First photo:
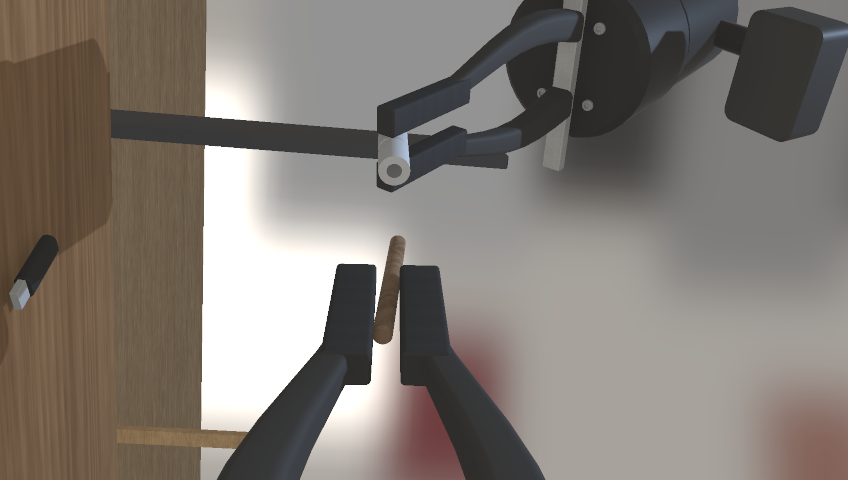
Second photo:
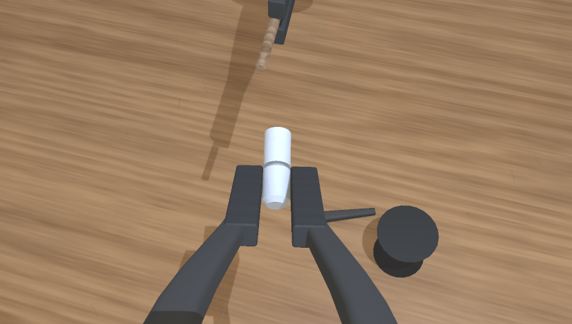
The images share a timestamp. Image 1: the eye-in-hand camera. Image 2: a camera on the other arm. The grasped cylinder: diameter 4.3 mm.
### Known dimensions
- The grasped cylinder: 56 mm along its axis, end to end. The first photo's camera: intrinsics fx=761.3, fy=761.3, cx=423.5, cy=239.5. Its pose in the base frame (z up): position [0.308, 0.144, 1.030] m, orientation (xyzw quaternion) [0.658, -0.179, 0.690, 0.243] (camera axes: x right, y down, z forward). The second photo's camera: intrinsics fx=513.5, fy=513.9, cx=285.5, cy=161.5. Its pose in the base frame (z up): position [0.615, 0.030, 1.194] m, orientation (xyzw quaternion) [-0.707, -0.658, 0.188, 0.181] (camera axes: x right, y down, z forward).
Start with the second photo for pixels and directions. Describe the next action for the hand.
Tilt the grasped cylinder's back end 10 degrees left and 5 degrees toward the camera, pivoting on its tip. Shift the grasped cylinder 7.6 mm right. Then guide it straight in.
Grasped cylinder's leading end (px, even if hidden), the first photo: (398, 242)
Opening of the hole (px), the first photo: (394, 171)
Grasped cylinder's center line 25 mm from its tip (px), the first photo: (392, 277)
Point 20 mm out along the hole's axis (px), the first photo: (395, 201)
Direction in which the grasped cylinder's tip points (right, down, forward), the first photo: [0.03, -0.34, 0.94]
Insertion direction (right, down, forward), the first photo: [-0.05, -0.50, 0.86]
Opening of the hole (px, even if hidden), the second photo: (277, 134)
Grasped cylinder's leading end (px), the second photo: (260, 68)
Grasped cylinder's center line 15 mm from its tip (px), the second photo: (268, 42)
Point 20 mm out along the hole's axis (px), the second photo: (279, 90)
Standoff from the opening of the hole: 29.7 mm
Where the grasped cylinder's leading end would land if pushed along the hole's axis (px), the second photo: (257, 132)
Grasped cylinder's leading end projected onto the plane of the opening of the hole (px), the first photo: (395, 193)
